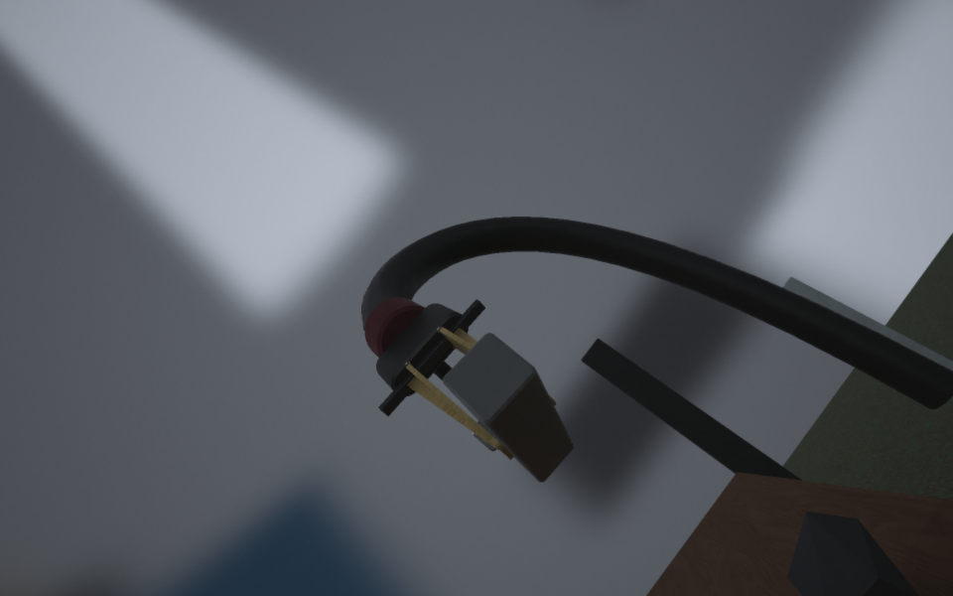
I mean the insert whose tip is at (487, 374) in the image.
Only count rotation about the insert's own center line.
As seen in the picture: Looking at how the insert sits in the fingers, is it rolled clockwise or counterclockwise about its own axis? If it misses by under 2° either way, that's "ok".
Clockwise
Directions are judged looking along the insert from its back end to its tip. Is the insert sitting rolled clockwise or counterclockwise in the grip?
Counterclockwise
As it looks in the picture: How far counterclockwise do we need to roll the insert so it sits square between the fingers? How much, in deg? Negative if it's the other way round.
3
